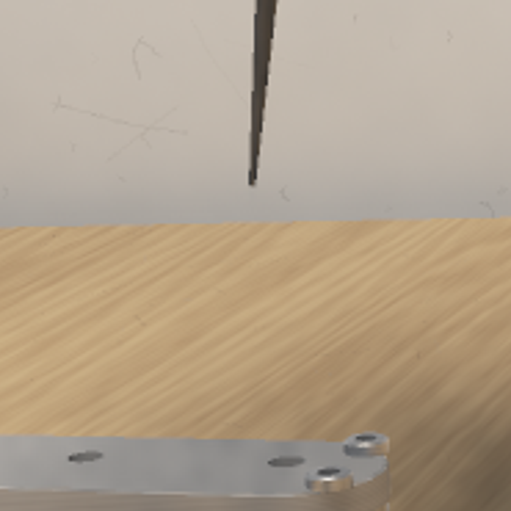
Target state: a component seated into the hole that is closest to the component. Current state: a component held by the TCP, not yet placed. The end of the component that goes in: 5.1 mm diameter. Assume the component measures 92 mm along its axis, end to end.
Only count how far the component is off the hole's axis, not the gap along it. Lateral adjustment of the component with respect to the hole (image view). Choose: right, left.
Right
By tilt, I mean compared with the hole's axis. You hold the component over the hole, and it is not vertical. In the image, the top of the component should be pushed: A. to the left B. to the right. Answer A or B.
A
